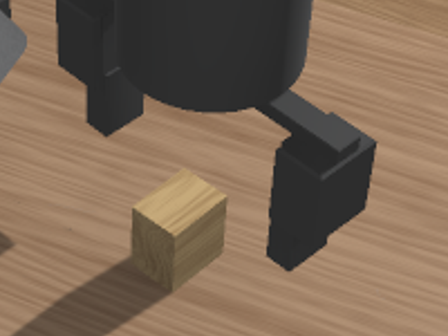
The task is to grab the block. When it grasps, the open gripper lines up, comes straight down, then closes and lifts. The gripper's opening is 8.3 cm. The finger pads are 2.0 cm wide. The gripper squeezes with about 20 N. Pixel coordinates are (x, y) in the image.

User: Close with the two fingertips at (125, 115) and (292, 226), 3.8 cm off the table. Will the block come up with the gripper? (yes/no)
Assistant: no
